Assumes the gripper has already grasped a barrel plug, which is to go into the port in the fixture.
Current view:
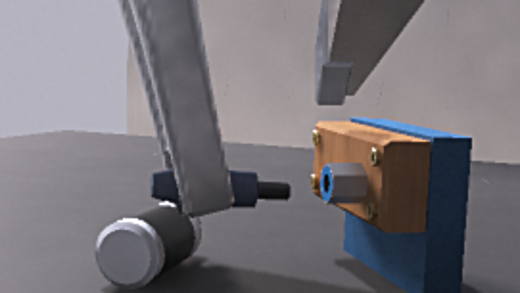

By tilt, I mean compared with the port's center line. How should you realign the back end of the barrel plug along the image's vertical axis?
Tilt it down
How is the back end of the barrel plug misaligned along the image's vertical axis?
Tilted up
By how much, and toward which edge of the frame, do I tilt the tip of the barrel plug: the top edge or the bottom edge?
3.0° toward the top edge
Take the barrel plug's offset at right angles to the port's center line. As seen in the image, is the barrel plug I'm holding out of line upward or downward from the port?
downward
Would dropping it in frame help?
No
